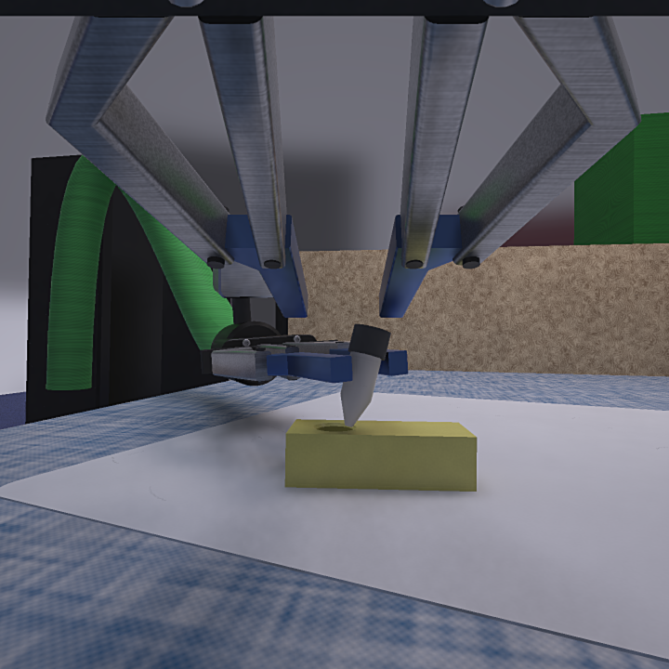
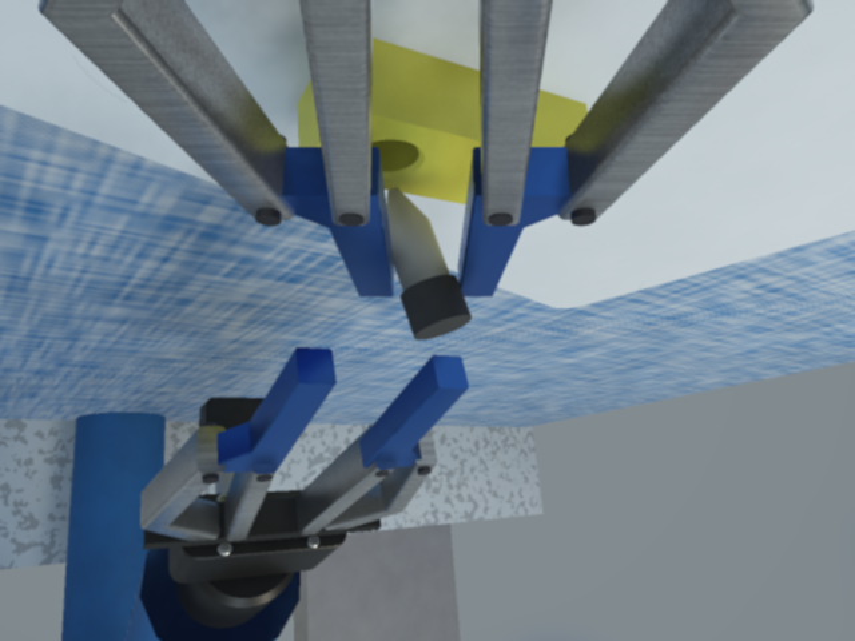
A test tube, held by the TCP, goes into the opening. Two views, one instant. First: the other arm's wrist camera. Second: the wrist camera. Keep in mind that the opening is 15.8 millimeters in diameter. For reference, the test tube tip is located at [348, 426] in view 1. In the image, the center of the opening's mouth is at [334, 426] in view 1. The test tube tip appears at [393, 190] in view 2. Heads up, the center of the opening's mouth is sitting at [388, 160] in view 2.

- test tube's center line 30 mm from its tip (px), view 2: [430, 292]
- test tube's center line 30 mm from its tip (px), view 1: [366, 352]
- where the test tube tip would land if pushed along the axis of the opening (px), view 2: [392, 182]

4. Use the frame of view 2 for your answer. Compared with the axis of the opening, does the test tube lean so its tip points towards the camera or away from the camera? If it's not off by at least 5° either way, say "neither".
neither

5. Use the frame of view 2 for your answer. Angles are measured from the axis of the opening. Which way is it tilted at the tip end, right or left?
left

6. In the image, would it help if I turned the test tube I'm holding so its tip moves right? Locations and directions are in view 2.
Yes
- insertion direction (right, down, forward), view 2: [-0.08, -0.96, 0.28]
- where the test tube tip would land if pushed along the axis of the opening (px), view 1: [348, 432]
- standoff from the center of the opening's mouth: 2.5 mm
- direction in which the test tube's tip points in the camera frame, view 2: [-0.33, -0.91, 0.25]
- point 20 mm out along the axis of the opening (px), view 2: [393, 233]
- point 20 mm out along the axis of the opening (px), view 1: [335, 379]

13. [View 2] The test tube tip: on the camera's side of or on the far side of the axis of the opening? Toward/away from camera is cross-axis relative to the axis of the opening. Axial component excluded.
far side

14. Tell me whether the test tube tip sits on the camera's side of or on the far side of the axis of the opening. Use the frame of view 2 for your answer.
far side
